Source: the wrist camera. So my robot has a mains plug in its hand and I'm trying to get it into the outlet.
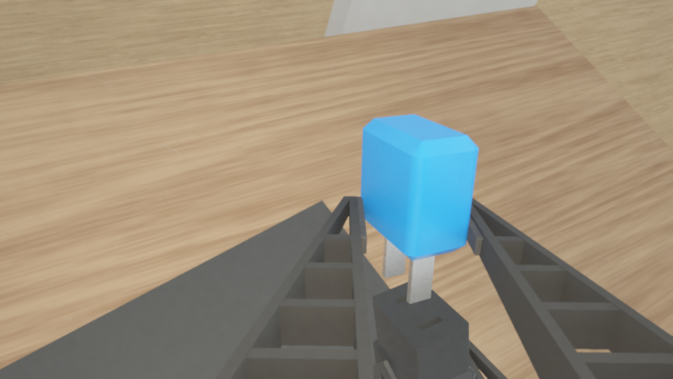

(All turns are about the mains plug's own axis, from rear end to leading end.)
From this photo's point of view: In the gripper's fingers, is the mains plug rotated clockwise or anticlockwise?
anticlockwise
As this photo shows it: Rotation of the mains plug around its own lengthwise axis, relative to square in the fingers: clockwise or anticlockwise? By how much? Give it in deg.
24.4° anticlockwise
